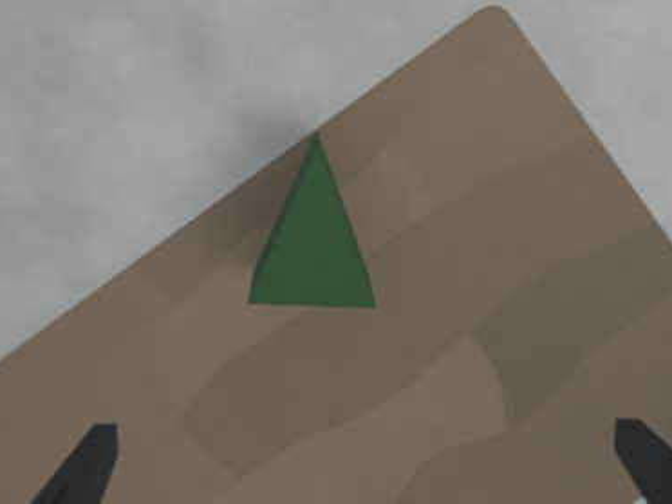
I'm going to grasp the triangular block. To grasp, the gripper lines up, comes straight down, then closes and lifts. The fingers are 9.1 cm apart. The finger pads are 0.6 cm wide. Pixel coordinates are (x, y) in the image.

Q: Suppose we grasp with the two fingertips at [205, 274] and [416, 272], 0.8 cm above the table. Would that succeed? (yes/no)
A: yes
